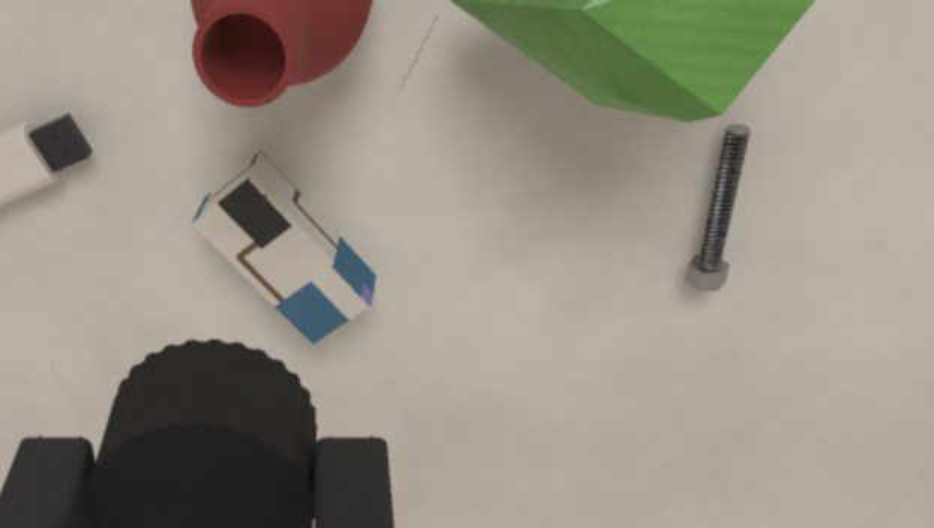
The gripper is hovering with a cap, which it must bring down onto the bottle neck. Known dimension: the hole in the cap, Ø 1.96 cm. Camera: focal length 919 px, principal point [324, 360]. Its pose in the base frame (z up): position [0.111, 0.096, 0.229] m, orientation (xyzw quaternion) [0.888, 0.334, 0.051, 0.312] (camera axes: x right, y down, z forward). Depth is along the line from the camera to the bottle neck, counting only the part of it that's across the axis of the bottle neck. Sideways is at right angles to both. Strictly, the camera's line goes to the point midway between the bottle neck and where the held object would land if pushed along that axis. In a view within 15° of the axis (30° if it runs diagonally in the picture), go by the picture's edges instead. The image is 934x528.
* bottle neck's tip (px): [243, 57]
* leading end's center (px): [215, 421]
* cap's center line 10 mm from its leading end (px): [207, 477]
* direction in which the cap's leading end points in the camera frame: [0.00, -0.59, 0.81]
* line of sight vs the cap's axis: 41 degrees
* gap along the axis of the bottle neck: 76.7 mm
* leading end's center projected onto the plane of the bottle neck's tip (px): [300, 165]
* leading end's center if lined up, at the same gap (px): [115, 277]

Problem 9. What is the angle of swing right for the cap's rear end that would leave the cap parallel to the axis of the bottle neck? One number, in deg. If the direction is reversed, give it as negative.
-6

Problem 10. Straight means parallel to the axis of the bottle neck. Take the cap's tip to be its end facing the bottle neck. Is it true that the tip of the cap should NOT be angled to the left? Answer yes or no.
yes

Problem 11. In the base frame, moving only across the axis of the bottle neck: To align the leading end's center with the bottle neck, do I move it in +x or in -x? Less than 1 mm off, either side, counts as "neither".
-x

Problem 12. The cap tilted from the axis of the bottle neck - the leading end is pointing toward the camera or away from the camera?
away

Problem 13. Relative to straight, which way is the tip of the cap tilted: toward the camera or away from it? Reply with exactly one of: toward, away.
away

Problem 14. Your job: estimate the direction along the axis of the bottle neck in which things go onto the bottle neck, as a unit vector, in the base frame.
[0.00, 0.00, -1.00]

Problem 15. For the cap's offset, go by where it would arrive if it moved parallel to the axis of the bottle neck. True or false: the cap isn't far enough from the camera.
False

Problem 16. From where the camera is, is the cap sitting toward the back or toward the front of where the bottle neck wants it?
back

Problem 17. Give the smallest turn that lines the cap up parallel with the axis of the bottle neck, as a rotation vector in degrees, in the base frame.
[4, -5, 0]

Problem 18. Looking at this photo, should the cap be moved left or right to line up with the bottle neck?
It should be moved left.

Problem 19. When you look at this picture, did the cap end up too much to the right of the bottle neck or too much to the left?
right
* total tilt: 7 degrees
